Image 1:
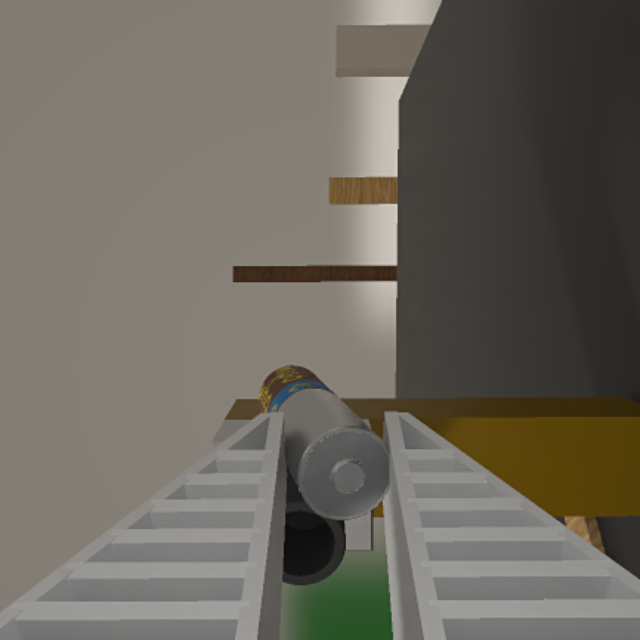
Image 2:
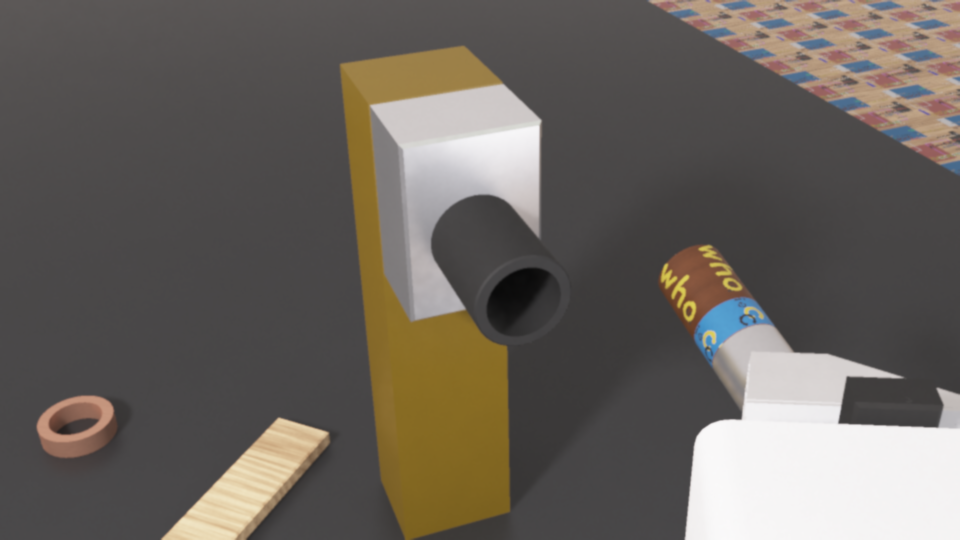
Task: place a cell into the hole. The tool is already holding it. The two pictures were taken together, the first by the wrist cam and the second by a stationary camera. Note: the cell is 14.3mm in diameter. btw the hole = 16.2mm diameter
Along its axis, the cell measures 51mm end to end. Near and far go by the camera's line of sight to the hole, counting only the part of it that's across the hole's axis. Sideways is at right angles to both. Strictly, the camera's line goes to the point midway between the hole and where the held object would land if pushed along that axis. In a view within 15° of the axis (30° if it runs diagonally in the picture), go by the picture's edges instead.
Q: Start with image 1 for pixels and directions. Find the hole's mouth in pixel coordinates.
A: (300, 543)

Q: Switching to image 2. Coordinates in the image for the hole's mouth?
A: (524, 302)

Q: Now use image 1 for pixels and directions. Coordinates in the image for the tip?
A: (291, 397)

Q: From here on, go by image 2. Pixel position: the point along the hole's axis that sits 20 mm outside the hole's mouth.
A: (563, 356)

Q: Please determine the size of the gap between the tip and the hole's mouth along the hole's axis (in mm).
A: 3.3 mm

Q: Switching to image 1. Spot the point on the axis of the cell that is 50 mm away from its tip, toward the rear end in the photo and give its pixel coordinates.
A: (347, 474)

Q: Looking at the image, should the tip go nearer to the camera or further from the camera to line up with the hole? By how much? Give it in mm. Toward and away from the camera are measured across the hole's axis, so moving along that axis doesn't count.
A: further, 35.1 mm

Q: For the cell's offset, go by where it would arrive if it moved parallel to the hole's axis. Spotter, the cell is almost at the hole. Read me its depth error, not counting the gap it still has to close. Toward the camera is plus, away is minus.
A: +35.1 mm

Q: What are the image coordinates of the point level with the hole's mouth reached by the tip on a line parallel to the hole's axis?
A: (292, 394)

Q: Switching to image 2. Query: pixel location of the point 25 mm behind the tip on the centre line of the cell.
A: (748, 354)

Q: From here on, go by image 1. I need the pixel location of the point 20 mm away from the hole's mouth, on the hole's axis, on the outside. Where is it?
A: (296, 587)

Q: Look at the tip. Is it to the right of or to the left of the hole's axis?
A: left

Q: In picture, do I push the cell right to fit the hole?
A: Yes

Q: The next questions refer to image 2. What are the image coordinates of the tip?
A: (688, 270)

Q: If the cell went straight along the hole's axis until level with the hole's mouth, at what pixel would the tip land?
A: (681, 262)

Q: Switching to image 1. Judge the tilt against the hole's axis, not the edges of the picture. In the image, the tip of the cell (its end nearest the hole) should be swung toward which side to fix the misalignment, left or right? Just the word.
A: right

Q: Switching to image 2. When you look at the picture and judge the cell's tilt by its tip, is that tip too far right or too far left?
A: The tip is too far right.
